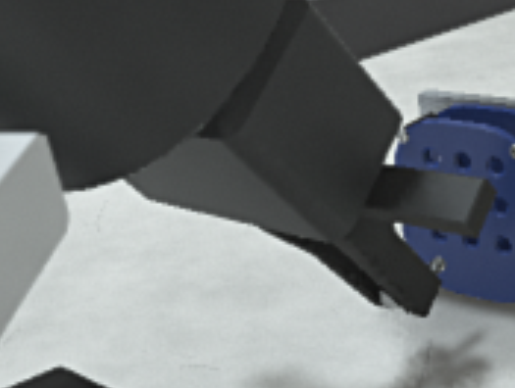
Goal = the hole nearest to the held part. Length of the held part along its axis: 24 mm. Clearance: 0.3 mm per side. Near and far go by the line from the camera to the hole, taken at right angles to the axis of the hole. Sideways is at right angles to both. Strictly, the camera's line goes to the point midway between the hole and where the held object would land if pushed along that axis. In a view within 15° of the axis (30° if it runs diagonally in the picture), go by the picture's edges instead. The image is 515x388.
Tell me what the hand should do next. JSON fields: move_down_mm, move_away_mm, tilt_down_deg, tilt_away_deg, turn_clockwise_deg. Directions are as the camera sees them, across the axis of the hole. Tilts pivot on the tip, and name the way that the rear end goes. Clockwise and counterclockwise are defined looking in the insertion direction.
{"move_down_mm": -0.6, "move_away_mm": -0.7, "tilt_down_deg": 0, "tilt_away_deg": 0, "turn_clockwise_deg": 0}
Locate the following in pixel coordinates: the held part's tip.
[440, 263]
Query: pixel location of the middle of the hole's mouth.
[470, 239]
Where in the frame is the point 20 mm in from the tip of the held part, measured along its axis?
[397, 293]
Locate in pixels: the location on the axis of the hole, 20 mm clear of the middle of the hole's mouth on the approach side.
[429, 268]
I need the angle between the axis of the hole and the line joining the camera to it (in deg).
43°
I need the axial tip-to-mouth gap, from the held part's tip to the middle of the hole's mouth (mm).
15 mm
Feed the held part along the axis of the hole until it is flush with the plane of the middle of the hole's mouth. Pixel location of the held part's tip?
[470, 242]
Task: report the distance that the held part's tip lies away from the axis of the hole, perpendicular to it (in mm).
1 mm
